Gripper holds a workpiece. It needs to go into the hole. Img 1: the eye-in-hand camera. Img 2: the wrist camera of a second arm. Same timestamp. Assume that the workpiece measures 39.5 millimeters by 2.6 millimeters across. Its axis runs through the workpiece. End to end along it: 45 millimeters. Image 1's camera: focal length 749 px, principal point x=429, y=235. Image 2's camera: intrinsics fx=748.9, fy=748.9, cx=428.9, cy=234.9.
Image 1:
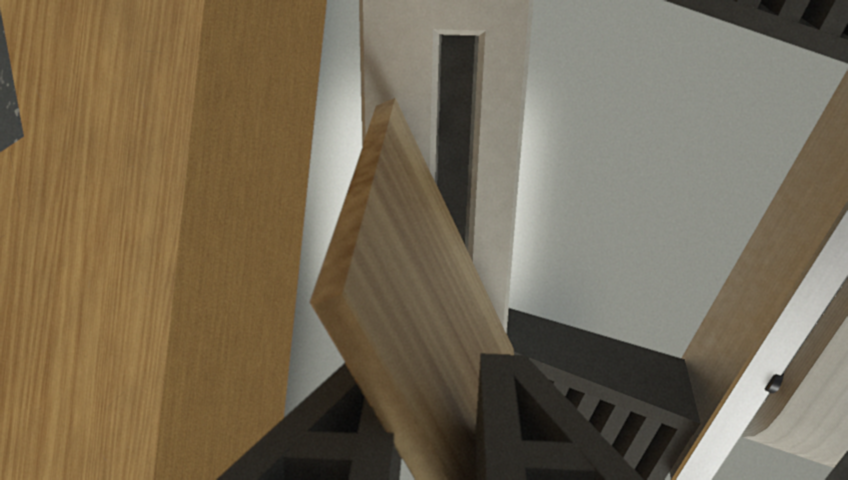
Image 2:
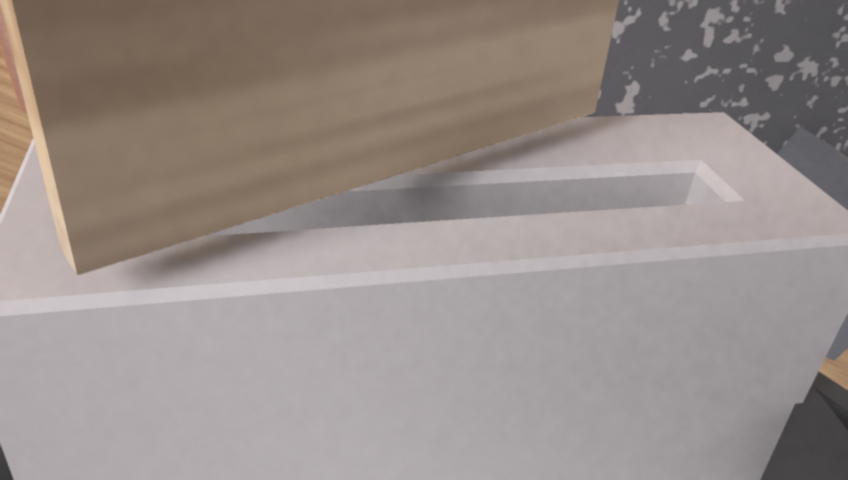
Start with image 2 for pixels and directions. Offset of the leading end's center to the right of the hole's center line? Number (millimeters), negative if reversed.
-4.6
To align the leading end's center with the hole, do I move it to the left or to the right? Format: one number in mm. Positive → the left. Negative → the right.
-4.6
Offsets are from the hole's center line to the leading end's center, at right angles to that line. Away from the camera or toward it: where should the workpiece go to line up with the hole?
Away from it
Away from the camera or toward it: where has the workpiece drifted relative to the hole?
Toward it
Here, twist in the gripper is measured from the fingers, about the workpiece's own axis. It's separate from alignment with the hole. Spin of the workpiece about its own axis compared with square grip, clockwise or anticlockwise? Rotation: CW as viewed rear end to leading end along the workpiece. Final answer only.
anticlockwise
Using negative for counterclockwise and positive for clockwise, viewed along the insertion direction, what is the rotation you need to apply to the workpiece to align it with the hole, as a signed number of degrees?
+25°
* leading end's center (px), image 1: x=449, y=235
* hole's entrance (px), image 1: x=452, y=196
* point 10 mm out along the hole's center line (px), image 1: x=451, y=231
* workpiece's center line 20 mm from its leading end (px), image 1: x=447, y=320
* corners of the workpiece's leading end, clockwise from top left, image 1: x=375, y=105, x=395, y=97, x=513, y=347, x=495, y=353
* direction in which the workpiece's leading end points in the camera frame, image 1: [0.04, -0.45, 0.89]
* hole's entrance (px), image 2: x=447, y=195
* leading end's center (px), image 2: x=381, y=169
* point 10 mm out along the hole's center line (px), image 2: x=461, y=56
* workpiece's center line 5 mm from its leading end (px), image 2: x=384, y=99
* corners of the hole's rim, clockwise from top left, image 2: x=130, y=194, x=697, y=164, x=731, y=196, x=122, y=234
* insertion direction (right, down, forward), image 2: [-0.07, 0.83, 0.56]
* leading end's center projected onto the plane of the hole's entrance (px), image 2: x=380, y=197
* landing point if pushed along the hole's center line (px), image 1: x=450, y=228
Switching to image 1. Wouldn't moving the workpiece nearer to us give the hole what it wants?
Yes
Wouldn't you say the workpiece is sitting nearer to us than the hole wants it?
No
